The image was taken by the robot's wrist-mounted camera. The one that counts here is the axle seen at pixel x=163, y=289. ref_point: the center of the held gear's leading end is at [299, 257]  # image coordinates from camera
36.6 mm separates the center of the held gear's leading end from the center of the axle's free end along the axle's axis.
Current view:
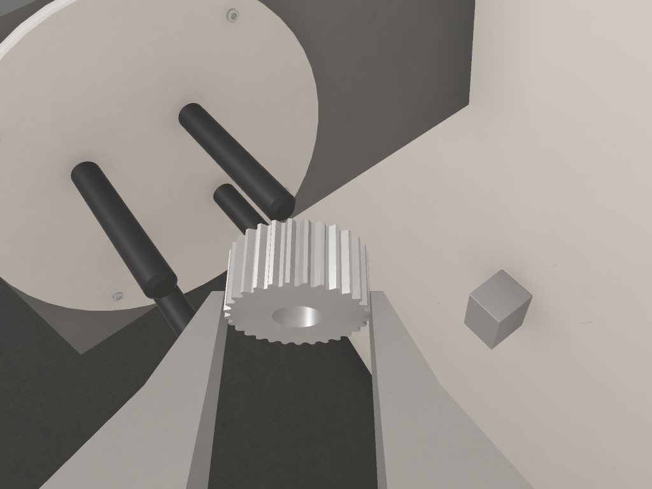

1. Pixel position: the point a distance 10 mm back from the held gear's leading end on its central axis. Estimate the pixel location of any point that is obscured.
[297, 301]
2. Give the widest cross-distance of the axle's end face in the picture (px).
25 px
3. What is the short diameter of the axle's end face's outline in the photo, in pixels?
16 px
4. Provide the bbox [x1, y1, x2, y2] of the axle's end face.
[152, 279, 174, 298]
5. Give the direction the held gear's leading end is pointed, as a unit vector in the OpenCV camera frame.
[0.00, -0.85, 0.53]
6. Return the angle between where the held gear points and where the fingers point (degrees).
13 deg
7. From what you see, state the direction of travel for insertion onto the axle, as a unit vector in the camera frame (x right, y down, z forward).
[-0.58, -0.59, 0.56]
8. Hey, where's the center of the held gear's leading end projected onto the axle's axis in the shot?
[230, 389]
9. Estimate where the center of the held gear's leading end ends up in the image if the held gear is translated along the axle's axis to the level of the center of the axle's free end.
[214, 165]
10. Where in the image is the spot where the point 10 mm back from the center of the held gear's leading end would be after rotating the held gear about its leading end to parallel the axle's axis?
[327, 288]
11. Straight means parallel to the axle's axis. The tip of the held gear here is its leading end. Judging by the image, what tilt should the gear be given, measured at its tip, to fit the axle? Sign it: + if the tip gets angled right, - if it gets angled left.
-37°
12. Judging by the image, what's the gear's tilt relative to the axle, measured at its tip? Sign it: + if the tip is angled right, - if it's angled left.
37°
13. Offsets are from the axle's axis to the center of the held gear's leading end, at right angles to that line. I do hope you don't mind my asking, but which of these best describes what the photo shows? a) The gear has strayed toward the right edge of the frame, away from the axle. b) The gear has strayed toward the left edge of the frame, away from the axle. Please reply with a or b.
a
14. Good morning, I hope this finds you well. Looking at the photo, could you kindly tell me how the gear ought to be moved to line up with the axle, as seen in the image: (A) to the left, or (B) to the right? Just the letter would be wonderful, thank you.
A
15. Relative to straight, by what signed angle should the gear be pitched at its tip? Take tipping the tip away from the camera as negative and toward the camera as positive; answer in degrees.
-2°
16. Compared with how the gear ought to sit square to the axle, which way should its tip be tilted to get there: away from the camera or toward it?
Away from the camera
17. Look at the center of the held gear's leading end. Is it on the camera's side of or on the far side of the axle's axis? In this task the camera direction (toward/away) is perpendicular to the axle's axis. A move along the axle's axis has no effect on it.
Camera's side
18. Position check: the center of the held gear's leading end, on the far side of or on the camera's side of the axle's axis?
Camera's side
